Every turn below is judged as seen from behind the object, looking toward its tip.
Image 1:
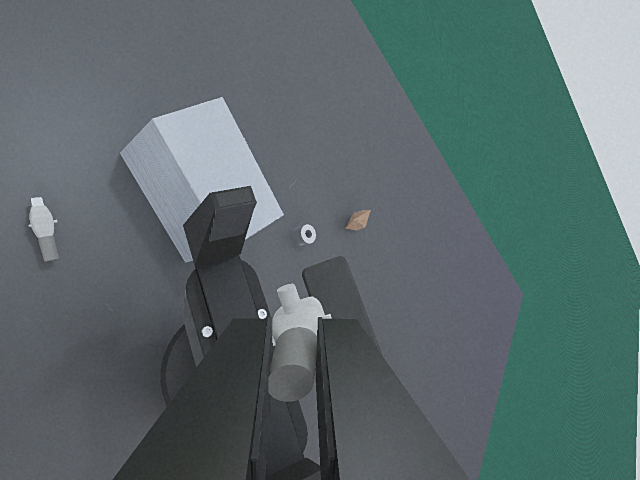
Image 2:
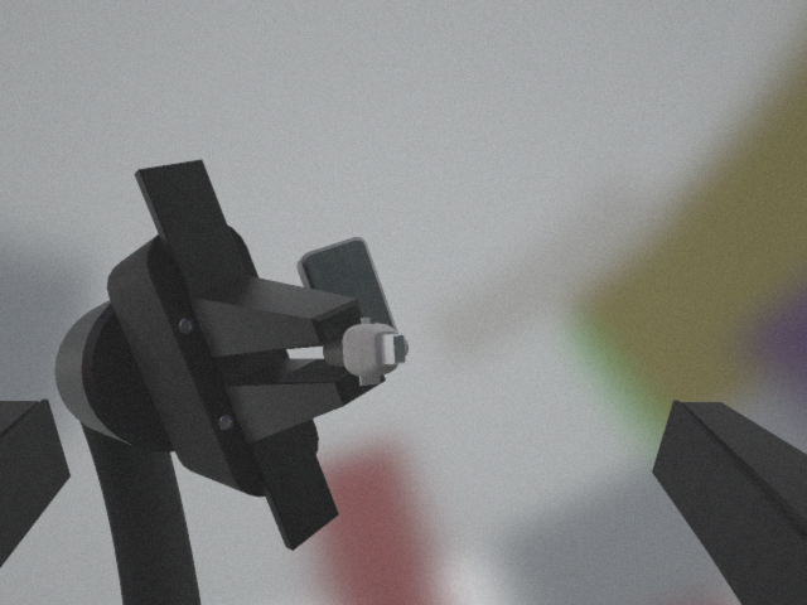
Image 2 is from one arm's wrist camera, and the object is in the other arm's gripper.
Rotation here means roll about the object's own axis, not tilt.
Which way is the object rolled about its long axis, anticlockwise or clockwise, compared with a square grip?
Anticlockwise
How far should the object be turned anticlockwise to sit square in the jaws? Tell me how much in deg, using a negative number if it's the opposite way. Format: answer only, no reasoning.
-19
